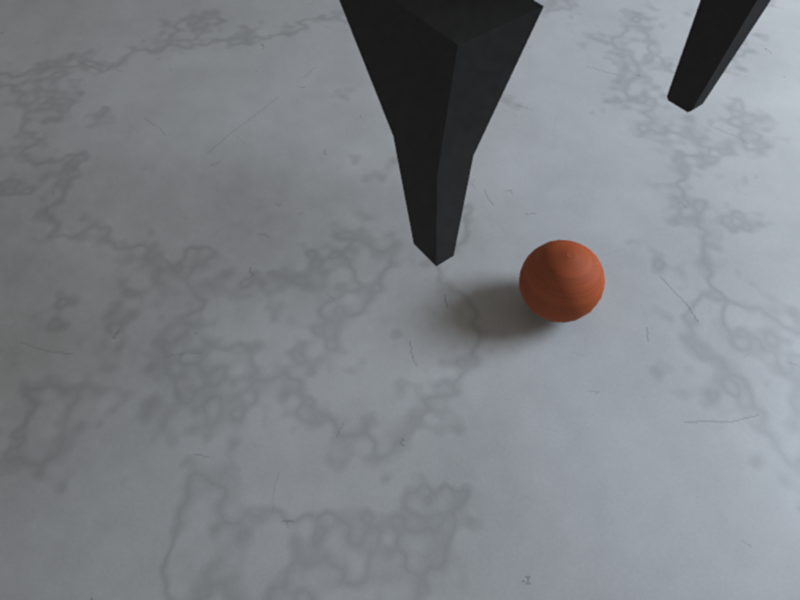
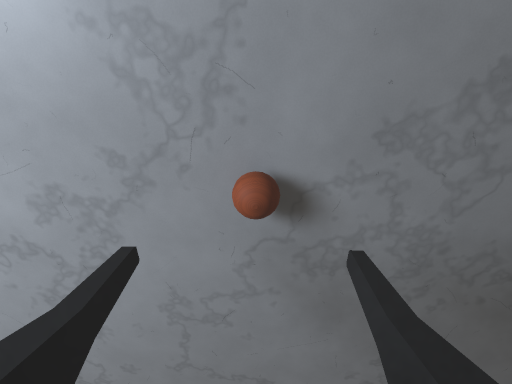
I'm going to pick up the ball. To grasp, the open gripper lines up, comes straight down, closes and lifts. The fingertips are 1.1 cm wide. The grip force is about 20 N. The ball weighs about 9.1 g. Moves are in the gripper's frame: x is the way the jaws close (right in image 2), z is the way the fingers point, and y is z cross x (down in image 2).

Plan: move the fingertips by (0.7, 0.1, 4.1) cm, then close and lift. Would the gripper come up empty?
Yes

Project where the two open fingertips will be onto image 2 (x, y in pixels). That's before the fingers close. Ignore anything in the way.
(176, 215) and (339, 217)

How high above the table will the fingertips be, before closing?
1.5 cm
